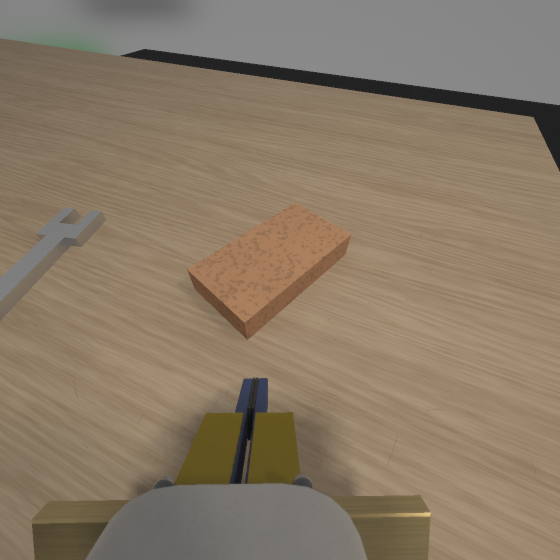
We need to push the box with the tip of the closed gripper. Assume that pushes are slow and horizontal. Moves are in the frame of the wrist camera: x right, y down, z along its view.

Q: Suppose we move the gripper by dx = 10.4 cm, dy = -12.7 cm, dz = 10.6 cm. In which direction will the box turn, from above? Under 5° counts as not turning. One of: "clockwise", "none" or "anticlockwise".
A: none

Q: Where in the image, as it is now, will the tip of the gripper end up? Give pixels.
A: [376, 208]

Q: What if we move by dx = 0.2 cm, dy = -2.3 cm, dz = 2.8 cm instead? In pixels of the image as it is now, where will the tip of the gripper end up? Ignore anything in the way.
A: [263, 337]

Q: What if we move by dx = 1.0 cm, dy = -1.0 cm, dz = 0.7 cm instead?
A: [274, 369]

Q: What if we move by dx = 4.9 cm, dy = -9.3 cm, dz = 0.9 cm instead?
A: [342, 223]

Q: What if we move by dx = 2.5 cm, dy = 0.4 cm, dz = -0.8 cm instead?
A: [304, 404]
